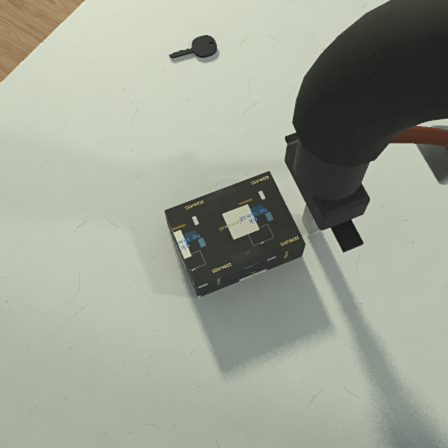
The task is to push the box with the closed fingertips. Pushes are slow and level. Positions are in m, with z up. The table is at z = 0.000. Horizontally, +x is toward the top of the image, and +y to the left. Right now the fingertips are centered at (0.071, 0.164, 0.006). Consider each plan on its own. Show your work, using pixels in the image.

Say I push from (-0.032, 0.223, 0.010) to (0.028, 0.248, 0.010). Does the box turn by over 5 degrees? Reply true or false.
Center of mass: (234, 233)
Path: (251, 330) to (224, 266)
Looking along the push, its line passes 0.020 m left of the center of mass.
Pushing on the left turns it clockwise.
Answer: true

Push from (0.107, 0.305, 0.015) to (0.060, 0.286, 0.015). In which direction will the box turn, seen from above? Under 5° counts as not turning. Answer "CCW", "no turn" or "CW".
Center of mass: (234, 233)
Path: (164, 188) to (183, 233)
Looking along the push, its line passes 0.043 m right of the center of mass.
Pushing on the right turns it counterclockwise.
Answer: CCW

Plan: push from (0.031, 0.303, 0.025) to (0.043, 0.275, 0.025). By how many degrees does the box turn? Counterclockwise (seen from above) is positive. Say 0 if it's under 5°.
Center of mass: (234, 233)
Path: (163, 257) to (194, 245)
The line of the push goes through the center of mass.
That leaves almost no lever to turn it.
Answer: 0

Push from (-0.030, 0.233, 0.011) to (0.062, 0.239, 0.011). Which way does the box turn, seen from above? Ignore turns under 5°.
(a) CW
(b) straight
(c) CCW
Center of mass: (234, 233)
Path: (241, 327) to (233, 232)
The line of the push goes through the center of mass.
That leaves almost no lever to turn it.
Answer: b

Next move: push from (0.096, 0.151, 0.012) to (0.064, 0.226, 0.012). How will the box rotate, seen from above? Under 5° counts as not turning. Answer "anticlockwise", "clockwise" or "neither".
Center of mass: (234, 233)
Path: (324, 199) to (247, 229)
Looking along the push, its line passes 0.001 m right of the center of mass.
That leaves almost no lever to turn it.
Answer: neither

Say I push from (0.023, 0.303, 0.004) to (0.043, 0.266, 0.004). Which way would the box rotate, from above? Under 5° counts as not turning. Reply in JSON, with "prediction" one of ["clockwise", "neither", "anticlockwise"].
Center of mass: (234, 233)
Path: (164, 273) to (205, 253)
Looking along the push, its line passes 0.001 m right of the center of mass.
That leaves almost no lever to turn it.
Answer: {"prediction": "neither"}
